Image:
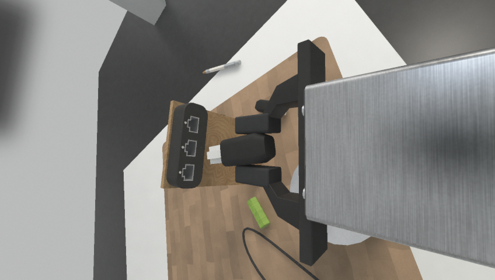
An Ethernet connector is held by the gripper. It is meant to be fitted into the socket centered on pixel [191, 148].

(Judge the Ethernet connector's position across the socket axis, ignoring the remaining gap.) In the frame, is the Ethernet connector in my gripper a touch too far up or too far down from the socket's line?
down

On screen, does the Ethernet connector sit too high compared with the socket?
No

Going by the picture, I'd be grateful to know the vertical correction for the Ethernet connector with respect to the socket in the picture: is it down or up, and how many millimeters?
Up, 5 mm

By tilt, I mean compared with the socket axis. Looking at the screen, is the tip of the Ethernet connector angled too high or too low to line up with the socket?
Too low

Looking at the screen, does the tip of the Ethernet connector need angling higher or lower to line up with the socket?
Higher

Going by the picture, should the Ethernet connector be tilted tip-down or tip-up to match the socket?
tip-up

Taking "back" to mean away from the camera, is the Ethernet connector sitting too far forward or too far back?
too far forward

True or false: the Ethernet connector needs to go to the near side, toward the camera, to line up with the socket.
False

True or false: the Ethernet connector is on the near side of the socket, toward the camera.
True
